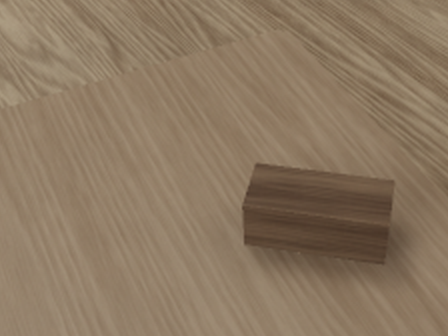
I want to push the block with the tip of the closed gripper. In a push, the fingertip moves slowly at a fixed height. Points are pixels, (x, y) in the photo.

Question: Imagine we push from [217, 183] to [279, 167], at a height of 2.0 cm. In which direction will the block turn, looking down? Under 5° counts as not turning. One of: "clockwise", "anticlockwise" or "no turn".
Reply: clockwise
